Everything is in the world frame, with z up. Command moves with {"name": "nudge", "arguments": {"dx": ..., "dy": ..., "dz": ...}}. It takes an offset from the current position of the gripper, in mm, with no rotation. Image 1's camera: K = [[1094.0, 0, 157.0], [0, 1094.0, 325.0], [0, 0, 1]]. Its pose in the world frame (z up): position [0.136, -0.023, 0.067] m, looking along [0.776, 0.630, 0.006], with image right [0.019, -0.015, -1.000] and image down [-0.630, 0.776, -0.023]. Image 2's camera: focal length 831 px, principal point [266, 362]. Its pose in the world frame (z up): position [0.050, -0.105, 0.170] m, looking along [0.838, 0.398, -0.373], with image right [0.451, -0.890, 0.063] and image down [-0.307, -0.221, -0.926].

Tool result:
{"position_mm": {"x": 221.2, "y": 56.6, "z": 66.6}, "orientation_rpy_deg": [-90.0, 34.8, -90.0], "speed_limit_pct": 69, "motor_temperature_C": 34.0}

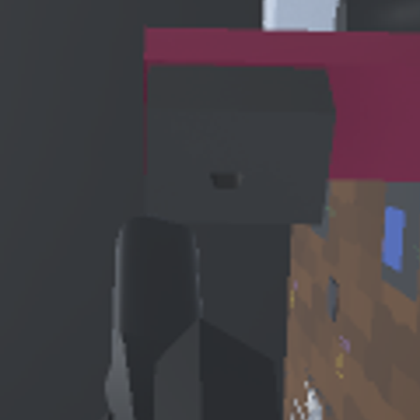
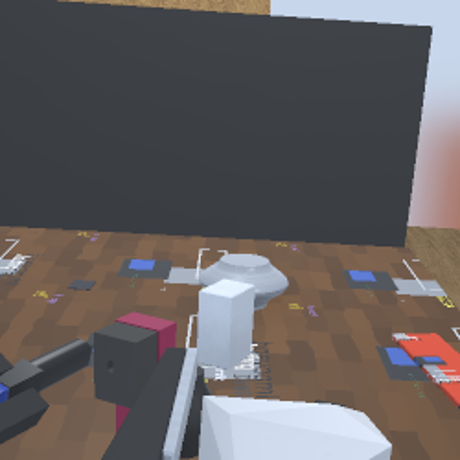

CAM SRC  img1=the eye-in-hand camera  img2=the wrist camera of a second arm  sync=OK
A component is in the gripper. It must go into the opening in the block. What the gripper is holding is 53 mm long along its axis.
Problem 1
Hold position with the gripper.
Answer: {"name": "nudge", "arguments": {"dx": 0.0, "dy": 0.0, "dz": 0.0}}

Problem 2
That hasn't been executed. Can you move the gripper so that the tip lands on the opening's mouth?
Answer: {"name": "nudge", "arguments": {"dx": 8.7, "dy": -0.8, "dz": -9.3}}

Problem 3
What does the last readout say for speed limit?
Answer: 69%
